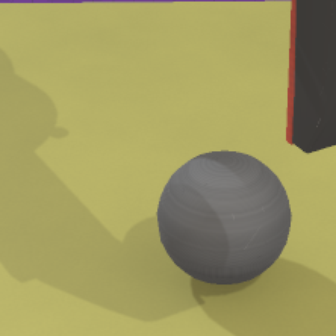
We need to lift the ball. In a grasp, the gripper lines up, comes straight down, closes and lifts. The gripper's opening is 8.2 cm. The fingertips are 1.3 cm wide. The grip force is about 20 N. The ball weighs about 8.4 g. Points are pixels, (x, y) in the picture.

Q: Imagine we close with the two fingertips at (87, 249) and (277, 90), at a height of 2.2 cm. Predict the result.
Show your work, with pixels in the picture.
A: Way in: clear.
The fingers overlap it by 0.7 cm from their tips.
They meet a corner or a slope.
That's too steep for friction to hold.
Answer: It slips out as the fingers close.
